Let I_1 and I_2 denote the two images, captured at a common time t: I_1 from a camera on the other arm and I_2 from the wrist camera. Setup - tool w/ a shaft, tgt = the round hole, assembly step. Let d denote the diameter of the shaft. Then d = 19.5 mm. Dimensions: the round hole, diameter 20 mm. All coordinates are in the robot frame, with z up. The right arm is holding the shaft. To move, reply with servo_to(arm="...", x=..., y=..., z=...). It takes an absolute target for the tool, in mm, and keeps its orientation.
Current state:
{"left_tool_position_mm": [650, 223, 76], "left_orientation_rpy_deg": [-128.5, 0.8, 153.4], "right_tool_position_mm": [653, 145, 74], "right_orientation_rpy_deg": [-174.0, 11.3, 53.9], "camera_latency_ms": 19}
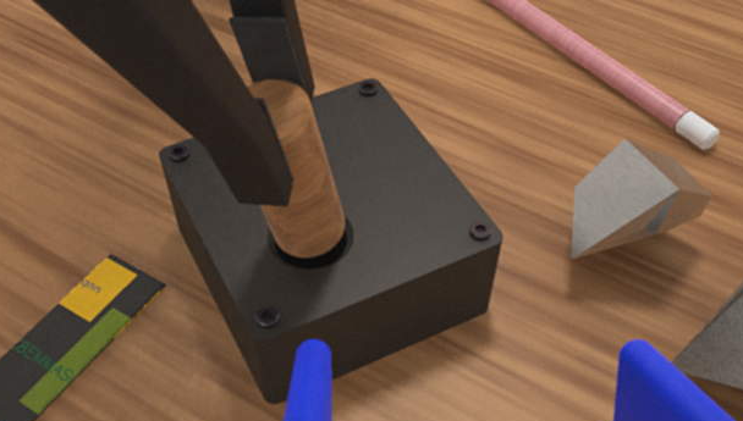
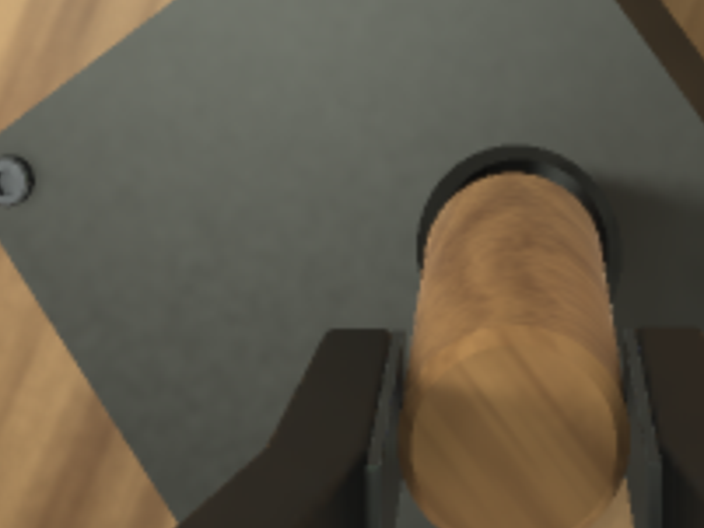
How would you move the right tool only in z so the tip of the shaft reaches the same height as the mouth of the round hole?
servo_to(arm="right", x=653, y=145, z=70)
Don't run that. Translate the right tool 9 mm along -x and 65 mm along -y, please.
servo_to(arm="right", x=644, y=80, z=74)
